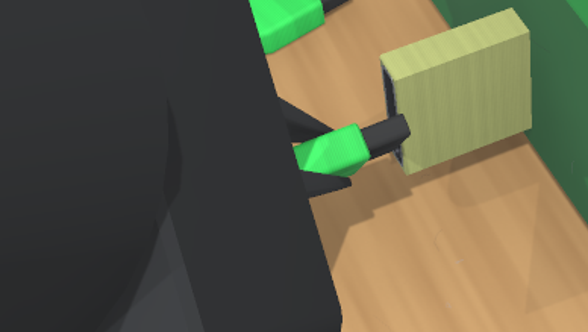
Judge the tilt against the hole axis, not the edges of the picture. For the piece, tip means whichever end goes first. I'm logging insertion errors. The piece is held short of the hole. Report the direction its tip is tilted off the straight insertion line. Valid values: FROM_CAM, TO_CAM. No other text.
TO_CAM
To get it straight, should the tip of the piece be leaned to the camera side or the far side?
Lean it 2.1° to the far side.
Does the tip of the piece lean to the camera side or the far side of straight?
It leans to the camera side, by 2.1°.
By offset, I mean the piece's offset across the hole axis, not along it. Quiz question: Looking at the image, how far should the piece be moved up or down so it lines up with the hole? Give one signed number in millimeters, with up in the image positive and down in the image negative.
+3.9 mm
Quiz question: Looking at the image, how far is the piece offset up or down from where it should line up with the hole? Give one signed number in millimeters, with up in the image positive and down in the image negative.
-3.9 mm
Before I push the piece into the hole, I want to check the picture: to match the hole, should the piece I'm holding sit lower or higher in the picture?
higher
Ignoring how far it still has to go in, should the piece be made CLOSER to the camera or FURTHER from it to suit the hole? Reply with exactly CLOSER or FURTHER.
FURTHER
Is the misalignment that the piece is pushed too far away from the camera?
No
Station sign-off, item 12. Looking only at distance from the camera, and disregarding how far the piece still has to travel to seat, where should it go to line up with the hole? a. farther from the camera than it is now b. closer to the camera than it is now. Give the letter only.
a
